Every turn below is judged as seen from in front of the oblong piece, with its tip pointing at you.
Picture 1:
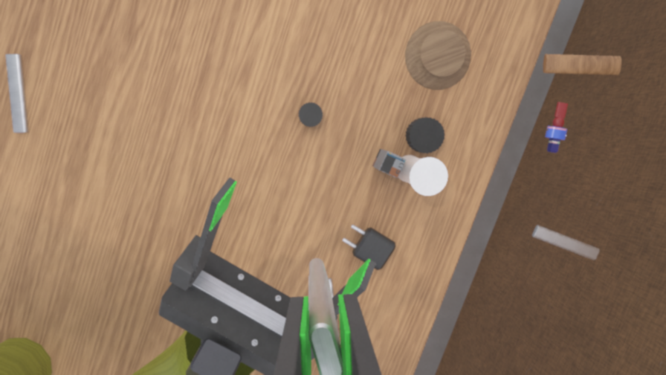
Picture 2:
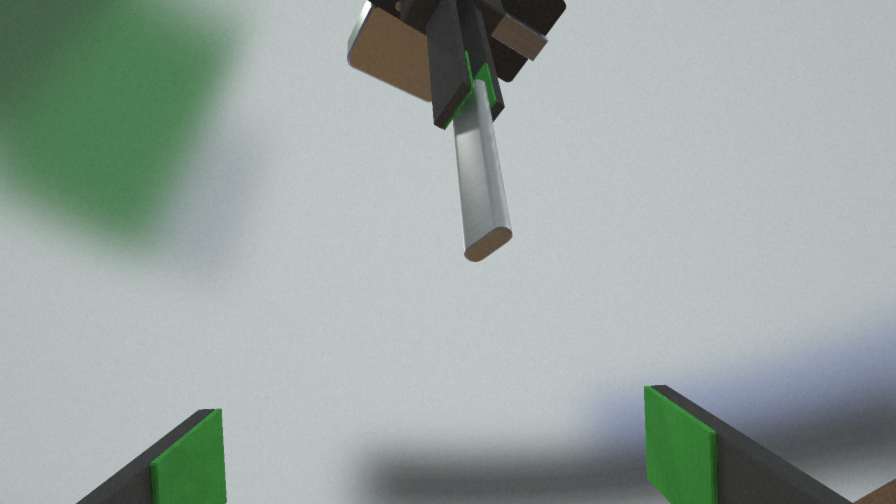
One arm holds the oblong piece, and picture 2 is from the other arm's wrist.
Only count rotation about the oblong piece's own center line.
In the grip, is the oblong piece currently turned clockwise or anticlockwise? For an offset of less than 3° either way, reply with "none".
clockwise
